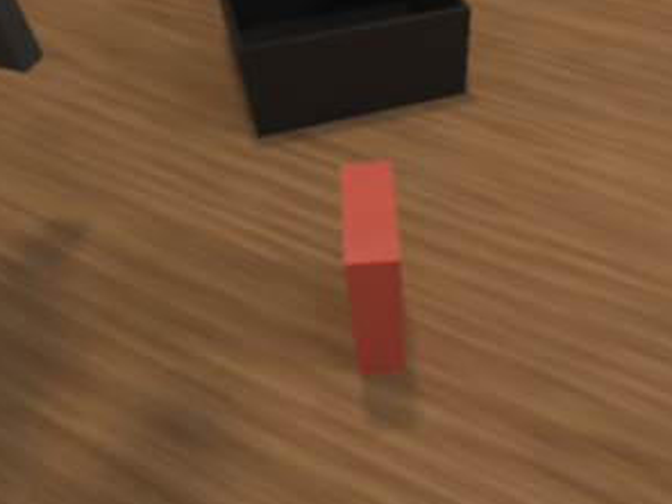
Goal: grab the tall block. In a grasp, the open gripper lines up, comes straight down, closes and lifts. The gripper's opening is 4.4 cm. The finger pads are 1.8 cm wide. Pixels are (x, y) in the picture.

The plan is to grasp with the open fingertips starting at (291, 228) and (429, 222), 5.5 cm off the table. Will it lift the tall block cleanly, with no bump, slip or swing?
Yes
